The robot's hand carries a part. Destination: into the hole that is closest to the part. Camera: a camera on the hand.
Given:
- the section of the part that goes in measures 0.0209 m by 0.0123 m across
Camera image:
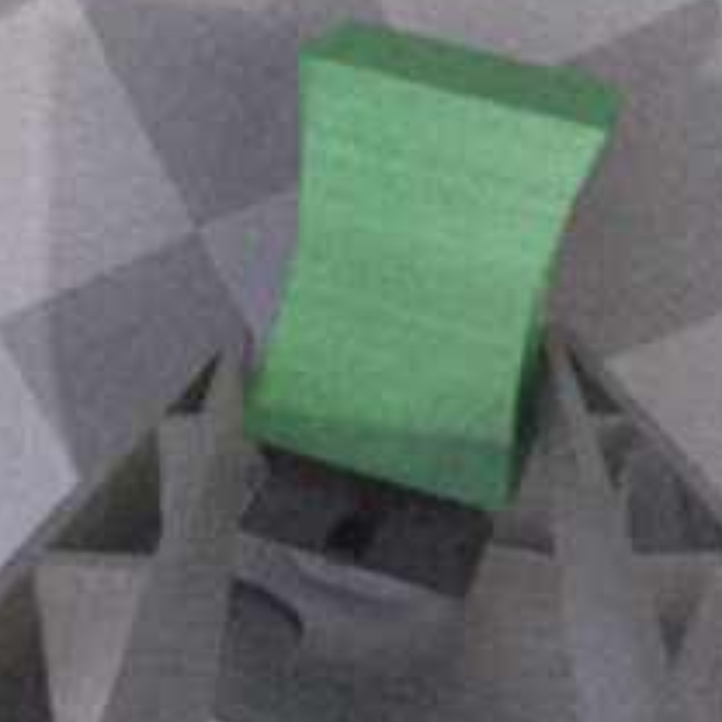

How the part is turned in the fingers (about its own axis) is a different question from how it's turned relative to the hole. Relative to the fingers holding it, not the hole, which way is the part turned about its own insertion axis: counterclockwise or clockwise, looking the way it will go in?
Clockwise

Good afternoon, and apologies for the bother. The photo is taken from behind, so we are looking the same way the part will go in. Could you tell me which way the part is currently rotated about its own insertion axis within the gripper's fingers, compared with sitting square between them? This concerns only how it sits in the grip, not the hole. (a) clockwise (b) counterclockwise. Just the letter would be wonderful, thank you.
a

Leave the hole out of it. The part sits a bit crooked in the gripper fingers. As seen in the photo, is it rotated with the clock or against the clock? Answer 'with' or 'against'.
with

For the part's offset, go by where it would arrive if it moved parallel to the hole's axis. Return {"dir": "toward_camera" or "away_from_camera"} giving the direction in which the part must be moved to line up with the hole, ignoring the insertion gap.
{"dir": "toward_camera"}

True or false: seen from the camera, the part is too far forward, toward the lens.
False

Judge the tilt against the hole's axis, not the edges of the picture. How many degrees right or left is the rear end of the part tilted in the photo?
6.0° right.

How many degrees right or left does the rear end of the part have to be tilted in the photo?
6.0° left.

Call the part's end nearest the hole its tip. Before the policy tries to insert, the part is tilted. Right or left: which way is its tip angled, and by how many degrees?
Left, 6.0 degrees

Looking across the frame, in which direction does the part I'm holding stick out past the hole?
To the right.

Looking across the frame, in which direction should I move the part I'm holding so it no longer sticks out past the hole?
To the left.
